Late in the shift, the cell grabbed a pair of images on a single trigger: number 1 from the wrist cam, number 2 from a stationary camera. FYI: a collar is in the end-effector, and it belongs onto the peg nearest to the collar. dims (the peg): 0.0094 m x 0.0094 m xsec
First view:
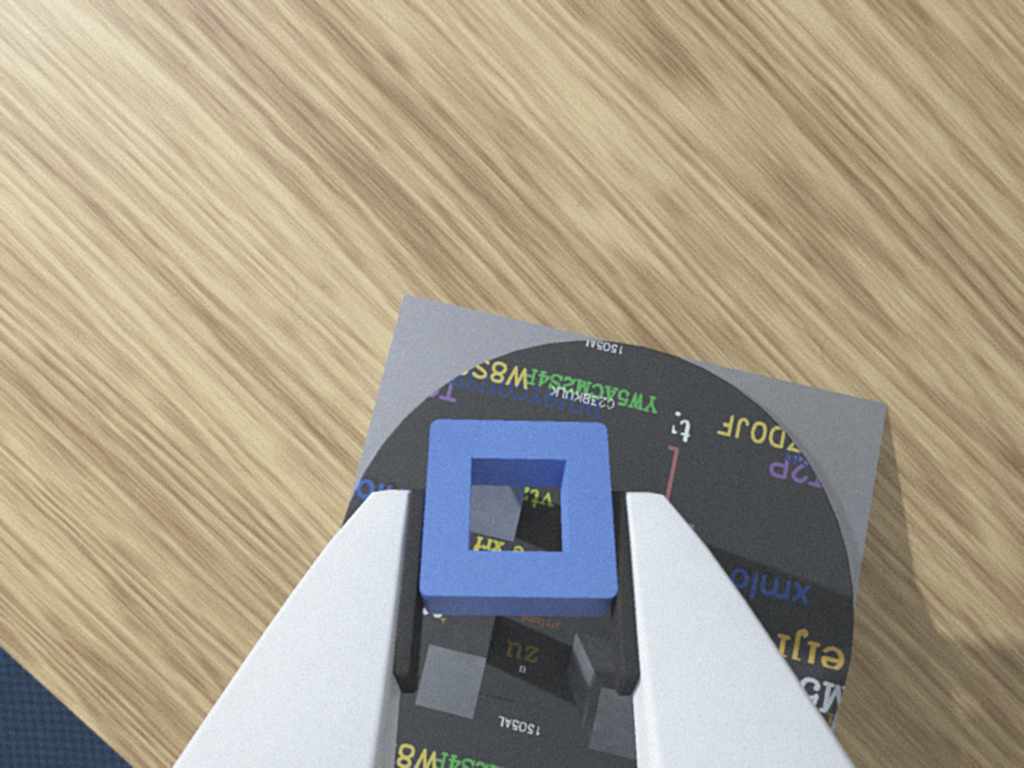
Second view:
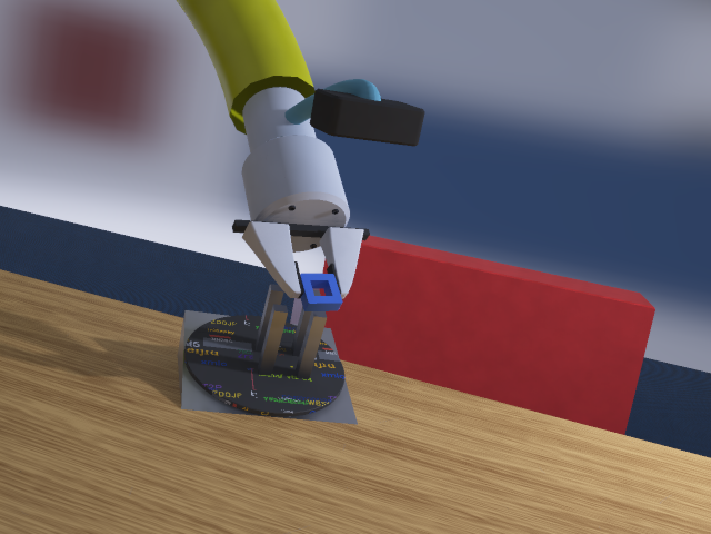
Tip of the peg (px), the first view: [492, 506]
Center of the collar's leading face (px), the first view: [516, 528]
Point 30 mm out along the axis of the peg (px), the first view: [484, 506]
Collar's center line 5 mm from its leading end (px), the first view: [517, 516]
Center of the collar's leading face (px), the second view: [316, 296]
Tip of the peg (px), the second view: [319, 313]
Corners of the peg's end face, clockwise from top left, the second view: [312, 309], [325, 310], [327, 317], [314, 316]
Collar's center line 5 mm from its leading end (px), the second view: [319, 292]
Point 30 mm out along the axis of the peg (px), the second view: [330, 276]
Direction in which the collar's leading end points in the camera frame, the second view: [-0.35, 0.62, 0.70]
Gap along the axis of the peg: 12.0 mm
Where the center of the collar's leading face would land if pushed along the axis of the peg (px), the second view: [312, 311]
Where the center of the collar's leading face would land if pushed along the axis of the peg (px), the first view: [516, 526]
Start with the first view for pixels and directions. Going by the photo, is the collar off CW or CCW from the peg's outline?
It's off 13° CCW.
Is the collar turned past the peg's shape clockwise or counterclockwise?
counterclockwise
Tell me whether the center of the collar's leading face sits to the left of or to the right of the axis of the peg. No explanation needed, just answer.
Right
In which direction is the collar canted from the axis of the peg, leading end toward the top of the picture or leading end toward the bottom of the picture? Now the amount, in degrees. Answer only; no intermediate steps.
Down, 22°
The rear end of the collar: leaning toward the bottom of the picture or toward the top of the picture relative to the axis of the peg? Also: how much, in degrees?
Up, 22°
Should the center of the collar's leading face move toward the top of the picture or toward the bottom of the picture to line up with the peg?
Up
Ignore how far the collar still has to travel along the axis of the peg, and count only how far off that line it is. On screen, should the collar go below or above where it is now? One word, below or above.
above
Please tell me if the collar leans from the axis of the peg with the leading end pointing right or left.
Left
